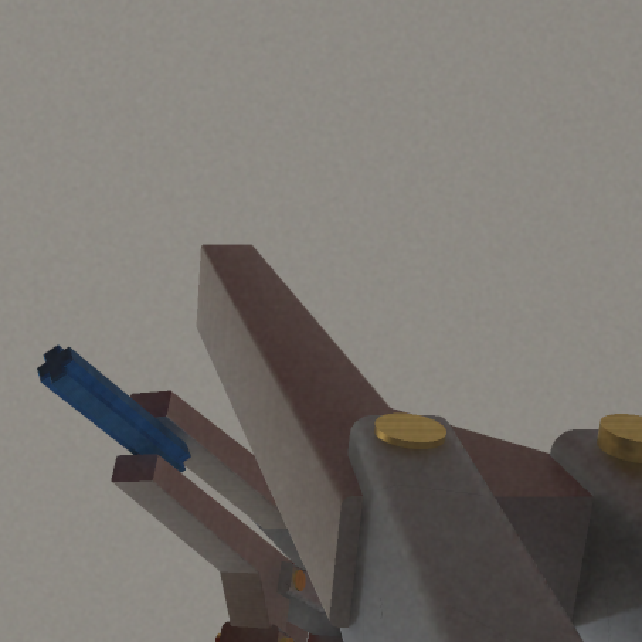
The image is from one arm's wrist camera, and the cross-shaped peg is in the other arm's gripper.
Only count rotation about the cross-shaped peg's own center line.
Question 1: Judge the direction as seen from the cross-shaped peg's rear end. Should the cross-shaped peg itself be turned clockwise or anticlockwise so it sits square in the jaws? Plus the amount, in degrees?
anticlockwise, 31°
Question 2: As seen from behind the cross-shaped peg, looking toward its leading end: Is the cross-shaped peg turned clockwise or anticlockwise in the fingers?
clockwise
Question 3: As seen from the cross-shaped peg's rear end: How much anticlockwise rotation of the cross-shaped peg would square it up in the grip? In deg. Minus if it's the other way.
31
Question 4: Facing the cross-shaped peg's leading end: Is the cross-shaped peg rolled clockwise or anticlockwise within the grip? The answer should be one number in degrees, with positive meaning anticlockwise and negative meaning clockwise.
31
